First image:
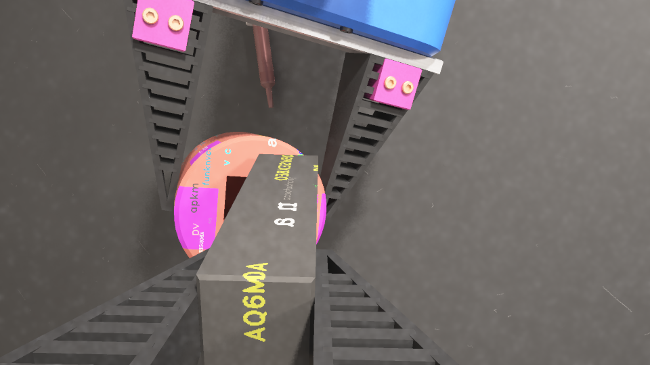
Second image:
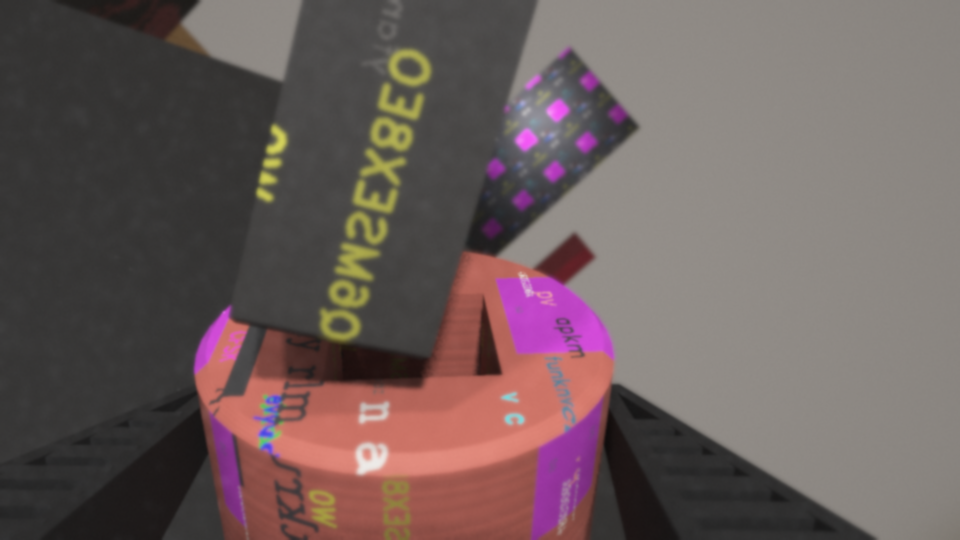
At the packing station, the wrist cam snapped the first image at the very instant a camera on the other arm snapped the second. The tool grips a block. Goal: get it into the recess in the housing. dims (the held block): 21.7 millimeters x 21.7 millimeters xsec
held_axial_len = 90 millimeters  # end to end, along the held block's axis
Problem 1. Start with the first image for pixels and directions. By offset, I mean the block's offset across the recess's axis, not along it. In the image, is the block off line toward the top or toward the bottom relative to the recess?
Toward the top
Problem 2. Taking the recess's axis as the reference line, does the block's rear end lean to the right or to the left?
left
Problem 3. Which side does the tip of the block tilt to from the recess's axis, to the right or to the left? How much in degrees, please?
18° right
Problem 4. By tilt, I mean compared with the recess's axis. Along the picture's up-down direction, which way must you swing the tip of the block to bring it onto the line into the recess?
Downward
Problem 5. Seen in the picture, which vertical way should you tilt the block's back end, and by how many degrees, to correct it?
Up, 10°
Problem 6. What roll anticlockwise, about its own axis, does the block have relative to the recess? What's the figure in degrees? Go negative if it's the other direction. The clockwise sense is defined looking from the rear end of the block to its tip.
6
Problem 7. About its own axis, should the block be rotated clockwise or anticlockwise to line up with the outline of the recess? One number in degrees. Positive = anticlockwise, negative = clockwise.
-6
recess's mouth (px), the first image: (254, 207)
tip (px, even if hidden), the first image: (288, 182)
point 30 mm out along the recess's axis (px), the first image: (270, 224)
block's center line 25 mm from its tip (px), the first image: (283, 205)
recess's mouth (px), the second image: (412, 332)
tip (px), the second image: (330, 311)
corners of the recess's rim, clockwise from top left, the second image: (337, 296), (483, 293), (502, 375), (321, 381)
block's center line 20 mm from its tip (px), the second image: (372, 152)
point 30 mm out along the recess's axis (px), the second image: (409, 128)
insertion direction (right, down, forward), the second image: [-0.03, 0.90, 0.43]
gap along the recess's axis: 10 mm
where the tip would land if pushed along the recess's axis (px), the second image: (335, 381)
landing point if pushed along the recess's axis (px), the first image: (282, 178)
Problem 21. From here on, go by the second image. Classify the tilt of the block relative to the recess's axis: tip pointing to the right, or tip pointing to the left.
left
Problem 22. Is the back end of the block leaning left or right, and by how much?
Right, 17°
